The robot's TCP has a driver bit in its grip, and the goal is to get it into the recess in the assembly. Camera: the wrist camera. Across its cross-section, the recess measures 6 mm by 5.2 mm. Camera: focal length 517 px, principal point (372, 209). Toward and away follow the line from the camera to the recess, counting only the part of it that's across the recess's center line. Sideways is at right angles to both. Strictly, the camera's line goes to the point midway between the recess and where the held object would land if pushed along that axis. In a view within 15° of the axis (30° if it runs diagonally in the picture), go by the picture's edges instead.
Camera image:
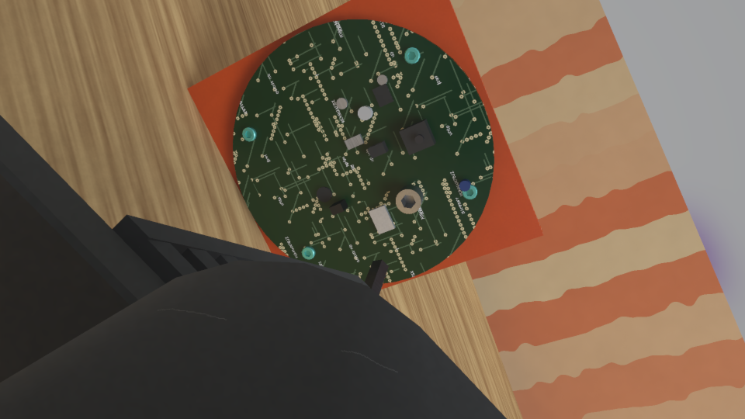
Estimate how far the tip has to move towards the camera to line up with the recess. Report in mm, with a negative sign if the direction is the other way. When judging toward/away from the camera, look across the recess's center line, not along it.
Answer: -1.9
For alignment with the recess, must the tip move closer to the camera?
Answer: No
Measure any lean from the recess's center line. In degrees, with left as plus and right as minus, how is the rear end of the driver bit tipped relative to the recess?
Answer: -4°
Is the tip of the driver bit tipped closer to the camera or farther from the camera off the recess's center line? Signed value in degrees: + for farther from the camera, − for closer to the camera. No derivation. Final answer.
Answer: -4
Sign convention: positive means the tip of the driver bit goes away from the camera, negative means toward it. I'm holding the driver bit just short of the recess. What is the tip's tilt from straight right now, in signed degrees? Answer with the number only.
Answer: -4
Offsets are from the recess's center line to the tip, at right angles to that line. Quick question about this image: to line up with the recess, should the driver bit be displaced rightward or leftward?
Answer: It should be displaced leftward.
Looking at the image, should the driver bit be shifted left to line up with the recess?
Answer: Yes
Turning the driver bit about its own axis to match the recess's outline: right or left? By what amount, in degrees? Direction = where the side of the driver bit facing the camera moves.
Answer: Right, 19°
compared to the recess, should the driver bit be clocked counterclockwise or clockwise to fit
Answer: clockwise
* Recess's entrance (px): (408, 201)
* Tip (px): (379, 266)
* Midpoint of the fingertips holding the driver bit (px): (366, 321)
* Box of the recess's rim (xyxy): [401, 195, 415, 208]
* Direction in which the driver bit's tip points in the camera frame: [0.19, -0.39, 0.90]
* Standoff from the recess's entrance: 67.1 mm
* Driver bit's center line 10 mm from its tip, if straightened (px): (371, 282)
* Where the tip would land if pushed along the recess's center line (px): (414, 199)
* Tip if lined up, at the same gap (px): (371, 269)
